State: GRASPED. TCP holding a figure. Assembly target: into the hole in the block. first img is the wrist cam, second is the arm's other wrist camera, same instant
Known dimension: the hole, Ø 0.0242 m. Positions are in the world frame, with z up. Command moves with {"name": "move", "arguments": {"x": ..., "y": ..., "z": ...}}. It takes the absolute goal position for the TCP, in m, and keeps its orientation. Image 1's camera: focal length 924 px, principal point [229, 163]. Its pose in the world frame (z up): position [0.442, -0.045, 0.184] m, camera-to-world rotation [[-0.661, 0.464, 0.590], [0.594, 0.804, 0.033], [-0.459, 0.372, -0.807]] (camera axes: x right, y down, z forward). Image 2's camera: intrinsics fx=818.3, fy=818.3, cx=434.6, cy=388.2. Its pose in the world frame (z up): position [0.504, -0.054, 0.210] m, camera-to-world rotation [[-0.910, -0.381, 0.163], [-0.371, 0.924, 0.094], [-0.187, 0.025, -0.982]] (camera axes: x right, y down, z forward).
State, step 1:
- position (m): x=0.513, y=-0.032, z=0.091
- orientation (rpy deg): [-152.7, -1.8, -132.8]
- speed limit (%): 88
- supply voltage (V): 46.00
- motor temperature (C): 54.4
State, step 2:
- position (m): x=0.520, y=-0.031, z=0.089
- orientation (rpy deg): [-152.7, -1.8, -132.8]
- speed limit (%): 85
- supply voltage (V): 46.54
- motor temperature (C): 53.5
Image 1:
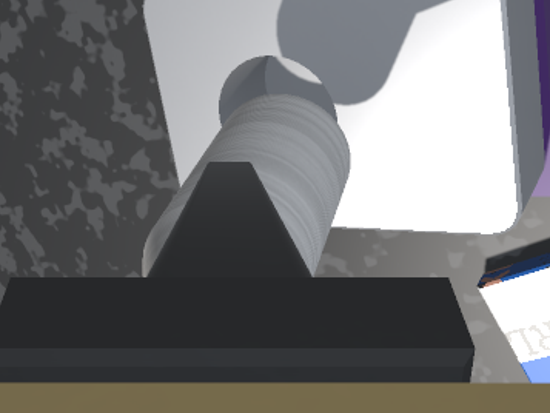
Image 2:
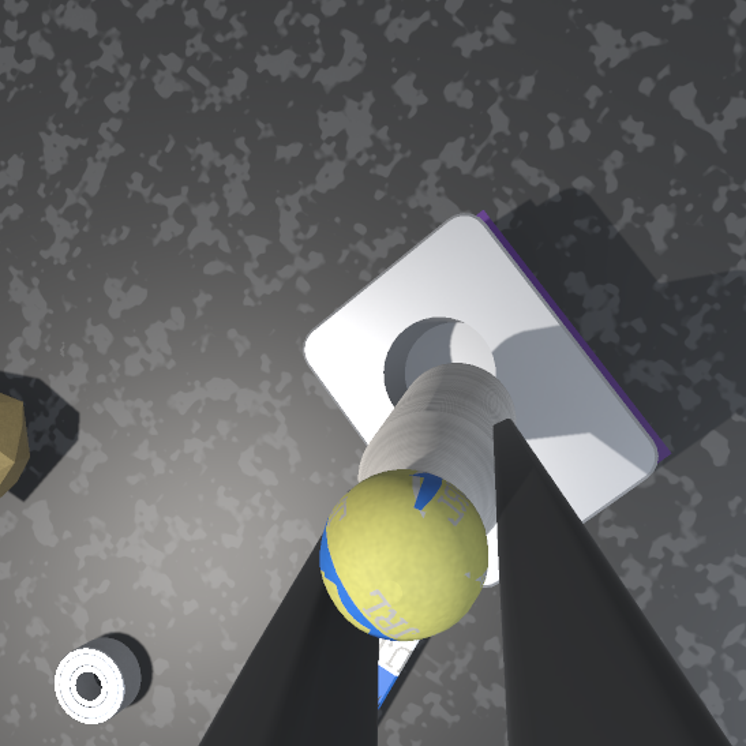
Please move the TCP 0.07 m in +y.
{"name": "move", "arguments": {"x": 0.520, "y": 0.039, "z": 0.089}}
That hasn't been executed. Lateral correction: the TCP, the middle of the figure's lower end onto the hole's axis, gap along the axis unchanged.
{"name": "move", "arguments": {"x": 0.530, "y": -0.036, "z": 0.089}}
